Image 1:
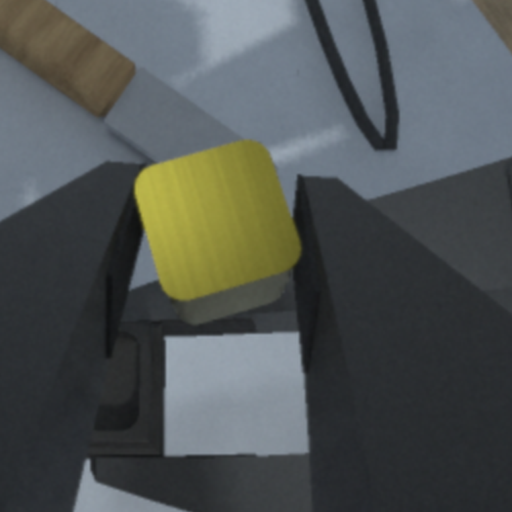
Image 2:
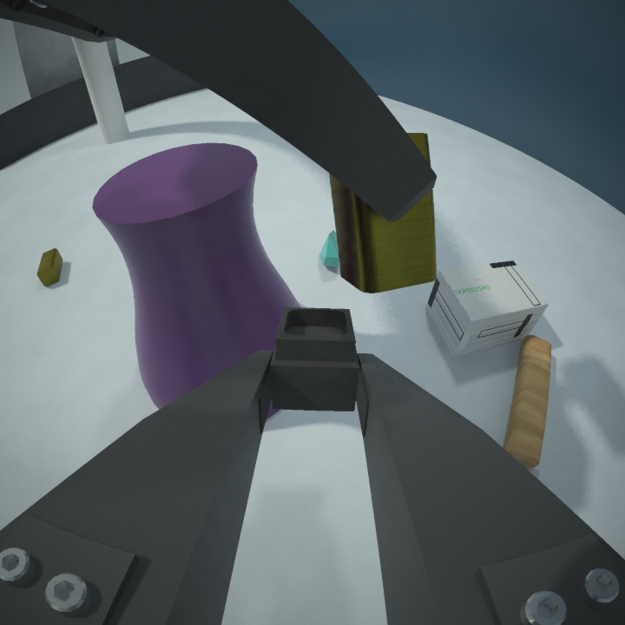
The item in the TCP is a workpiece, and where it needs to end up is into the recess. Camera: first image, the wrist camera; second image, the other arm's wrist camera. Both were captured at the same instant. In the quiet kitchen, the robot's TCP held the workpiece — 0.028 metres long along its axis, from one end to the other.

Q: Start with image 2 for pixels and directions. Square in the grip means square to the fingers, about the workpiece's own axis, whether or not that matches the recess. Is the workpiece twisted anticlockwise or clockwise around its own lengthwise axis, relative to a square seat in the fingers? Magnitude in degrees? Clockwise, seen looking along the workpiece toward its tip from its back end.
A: anticlockwise, 20.8 degrees
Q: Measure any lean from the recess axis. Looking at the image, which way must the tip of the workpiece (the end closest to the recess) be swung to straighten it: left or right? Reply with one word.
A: left
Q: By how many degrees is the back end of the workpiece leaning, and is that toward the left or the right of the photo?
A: 8.6°, toward the left.
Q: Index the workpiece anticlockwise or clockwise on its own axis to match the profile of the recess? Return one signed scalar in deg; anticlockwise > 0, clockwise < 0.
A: -15.7
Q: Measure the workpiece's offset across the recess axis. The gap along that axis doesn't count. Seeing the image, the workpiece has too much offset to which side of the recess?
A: The right
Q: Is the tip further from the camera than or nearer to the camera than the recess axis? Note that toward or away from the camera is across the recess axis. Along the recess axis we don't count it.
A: nearer
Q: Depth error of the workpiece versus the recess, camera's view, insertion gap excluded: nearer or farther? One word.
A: nearer
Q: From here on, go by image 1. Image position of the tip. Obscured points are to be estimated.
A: (219, 260)
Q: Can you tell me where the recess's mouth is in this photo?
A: (87, 379)
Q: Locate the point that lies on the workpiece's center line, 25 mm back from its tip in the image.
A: (217, 224)
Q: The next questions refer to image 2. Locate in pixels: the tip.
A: (387, 276)
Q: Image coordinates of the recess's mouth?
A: (316, 321)
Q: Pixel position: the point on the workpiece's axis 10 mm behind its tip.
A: (383, 229)
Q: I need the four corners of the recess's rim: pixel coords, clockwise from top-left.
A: (288, 308), (344, 310), (348, 336), (282, 334)
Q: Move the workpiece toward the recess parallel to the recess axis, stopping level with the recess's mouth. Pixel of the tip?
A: (376, 363)
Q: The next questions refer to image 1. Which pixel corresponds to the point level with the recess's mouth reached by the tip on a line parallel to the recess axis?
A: (217, 299)
